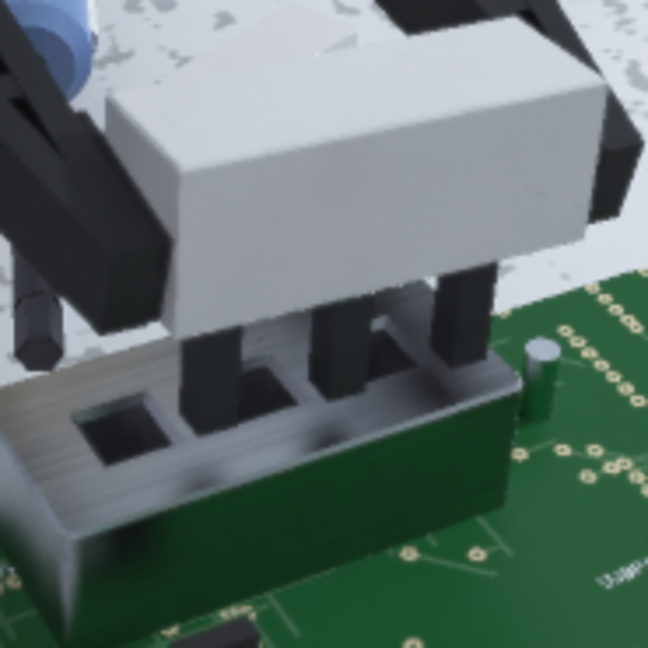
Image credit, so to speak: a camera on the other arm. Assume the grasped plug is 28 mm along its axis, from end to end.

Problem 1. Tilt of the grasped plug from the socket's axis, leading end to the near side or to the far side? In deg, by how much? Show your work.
Leading end at (336, 386)
20 mm back along its center line: (353, 177)
If it were straight, that would be at (350, 188)
The difference has a component of 12.4 px to the far side
At about 7.18 px/mm, that's 12.4 / 7.18 = 1.7 mm
Its top leans asin(1.7 / 20) = 5° that way, so its leading end points to the near side
Answer: near side, 5°
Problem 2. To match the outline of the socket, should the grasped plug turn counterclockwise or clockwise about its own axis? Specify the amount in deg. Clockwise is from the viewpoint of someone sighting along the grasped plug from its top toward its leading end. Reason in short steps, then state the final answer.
Across its leading end, its midline runs from (188, 425) to (475, 349)
Matched to the socket, that would run from (189, 426) to (474, 348)
So it's rolled about 1° clockwise
Answer: counterclockwise, 1°
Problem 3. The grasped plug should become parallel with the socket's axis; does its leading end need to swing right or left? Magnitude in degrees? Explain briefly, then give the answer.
Leading end at (336, 386)
20 mm back along its center line: (353, 177)
If it were straight, that would be at (350, 188)
The difference has a component of 2.5 px right
At about 12.83 px/mm, that's 2.5 / 12.83 = 0.2 mm
Its top leans asin(0.2 / 20) = 1° that way, so its leading end points left
Answer: right, 1°
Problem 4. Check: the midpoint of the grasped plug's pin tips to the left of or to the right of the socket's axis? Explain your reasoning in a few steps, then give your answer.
Leading end at (336, 386), socket at (252, 387)
Gap along the axis ≈ 3.3 mm
Pushed straight in, it lands at (334, 415)
Its miss has a component of 82.9 px right
Scale that way ≈ 11.72 px/mm
Offset = 82.9 / 11.72 = 7.1 mm
Answer: right
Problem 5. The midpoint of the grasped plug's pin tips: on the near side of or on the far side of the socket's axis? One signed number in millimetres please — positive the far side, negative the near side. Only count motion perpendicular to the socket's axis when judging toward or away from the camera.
-3.0
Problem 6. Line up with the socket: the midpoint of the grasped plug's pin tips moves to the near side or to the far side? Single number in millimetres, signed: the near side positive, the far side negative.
-3.0
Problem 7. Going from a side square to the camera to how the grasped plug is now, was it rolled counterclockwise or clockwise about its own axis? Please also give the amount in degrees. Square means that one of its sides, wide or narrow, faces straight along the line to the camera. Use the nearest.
counterclockwise, 32°
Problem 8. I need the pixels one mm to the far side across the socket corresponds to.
7.5
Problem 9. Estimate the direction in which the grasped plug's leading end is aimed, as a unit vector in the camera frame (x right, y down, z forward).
[-0.04, 0.85, 0.53]
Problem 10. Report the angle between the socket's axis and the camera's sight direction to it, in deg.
50°
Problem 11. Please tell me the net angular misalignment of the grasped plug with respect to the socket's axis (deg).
5°
